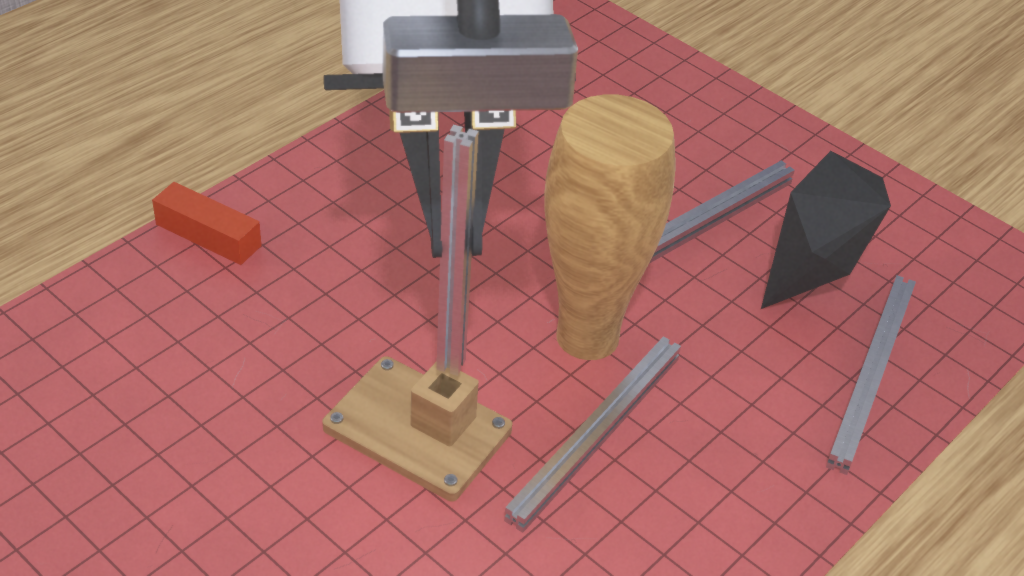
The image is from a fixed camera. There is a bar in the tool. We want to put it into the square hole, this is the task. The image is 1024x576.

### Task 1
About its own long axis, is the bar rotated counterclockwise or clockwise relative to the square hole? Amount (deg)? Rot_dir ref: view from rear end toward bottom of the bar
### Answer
13° counterclockwise
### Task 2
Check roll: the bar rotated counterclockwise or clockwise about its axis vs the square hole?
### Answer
Counterclockwise
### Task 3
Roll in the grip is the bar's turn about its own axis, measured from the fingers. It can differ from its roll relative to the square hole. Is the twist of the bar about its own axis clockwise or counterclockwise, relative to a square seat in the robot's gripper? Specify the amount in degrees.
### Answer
26° clockwise
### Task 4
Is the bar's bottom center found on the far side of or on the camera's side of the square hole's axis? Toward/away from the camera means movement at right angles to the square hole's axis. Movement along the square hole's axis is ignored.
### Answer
Far side
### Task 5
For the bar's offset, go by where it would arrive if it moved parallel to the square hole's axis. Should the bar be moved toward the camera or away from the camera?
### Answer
toward the camera
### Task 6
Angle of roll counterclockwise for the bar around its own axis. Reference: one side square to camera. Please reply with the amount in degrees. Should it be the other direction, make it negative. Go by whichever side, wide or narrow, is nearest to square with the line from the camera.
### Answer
-19
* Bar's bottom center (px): (451, 364)
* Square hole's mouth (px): (445, 385)
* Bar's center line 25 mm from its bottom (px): (452, 325)
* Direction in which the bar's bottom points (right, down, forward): [-0.06, 0.70, 0.71]
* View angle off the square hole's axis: 41°
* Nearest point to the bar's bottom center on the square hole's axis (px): (445, 372)
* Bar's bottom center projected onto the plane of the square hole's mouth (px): (450, 378)
